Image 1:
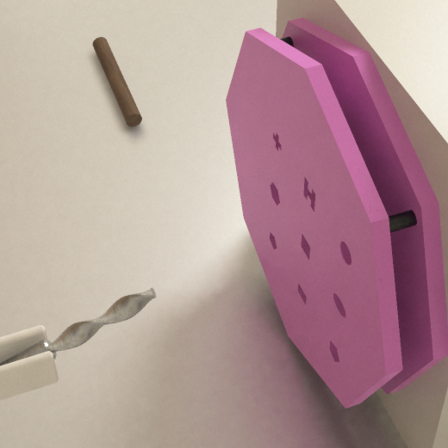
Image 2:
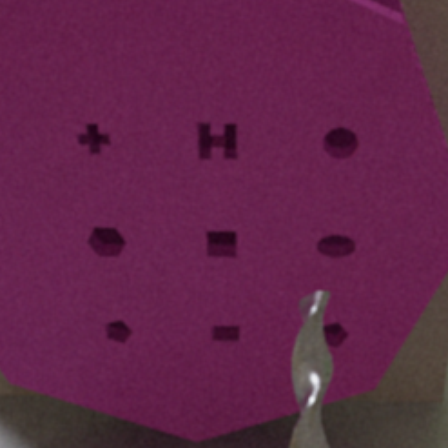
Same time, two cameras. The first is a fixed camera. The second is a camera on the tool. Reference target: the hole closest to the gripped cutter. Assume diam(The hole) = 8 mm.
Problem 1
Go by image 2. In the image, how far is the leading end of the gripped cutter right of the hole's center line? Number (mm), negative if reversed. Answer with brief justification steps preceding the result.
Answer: Leading end at [314, 299], hole at [340, 144]
Gap along the axis ≈ 62.9 mm
Pushed straight in, it lands at [313, 141]
Its miss has a component of 27.2 px left
Scale that way ≈ 4.39 px/mm
Offset = 27.2 / 4.39 = 6.2 mm
Answer: -6.2
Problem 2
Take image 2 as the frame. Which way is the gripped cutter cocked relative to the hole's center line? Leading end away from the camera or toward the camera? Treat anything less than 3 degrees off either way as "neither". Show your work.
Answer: Leading end at [314, 299]
20 mm back along its center line: [311, 399]
If it were straight, that would be at [314, 370]
The difference has a component of 34.0 px away from the camera
At about 4.74 px/mm, that's 34.0 / 4.74 = 7.2 mm
Its tail end leans asin(7.2 / 20) = 21° that way, so its leading end points toward the camera
Answer: toward
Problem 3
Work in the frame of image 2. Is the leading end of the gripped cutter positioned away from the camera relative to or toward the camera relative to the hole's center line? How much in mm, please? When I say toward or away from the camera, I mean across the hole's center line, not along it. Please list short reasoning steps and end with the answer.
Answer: Image 2: leading end at [314, 299], hole at [340, 144]
Image 1: leading end at [153, 292], hole at [345, 253]
Let g be the gap along the axis, d the offset away from image 2's camera, and s the offset to the right in image 2
s ≈ -6.2 mm
In image 2 it looks 26.3 mm out along the axis: 0.43 g + 0.9 d + 0.03 s = 26.3
In image 1 it looks 60.4 mm out along the axis: 0.94 g + 0.26 d - 0.21 s = 60.4
Solving: g = 63.1 mm, d = -0.7 mm
Answer: toward, 0.7 mm
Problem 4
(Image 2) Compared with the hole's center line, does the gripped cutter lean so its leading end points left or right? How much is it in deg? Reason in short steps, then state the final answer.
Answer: Leading end at [314, 299]
20 mm back along its center line: [311, 399]
If it were straight, that would be at [314, 370]
The difference has a component of 4.5 px left
At about 6.13 px/mm, that's 4.5 / 6.13 = 0.7 mm
Its tail end leans asin(0.7 / 20) = 2° that way, so its leading end points right
Answer: right, 2 degrees
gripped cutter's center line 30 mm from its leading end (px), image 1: [70, 338]
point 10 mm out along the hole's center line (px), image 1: [317, 262]
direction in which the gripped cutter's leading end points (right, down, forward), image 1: [0.87, -0.48, -0.05]
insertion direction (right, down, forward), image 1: [0.94, -0.25, 0.22]
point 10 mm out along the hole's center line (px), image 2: [341, 164]
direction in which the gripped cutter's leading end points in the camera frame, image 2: [0.02, -0.86, 0.51]
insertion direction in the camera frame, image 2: [0.00, -0.62, 0.79]
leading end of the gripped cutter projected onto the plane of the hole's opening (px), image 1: [337, 238]
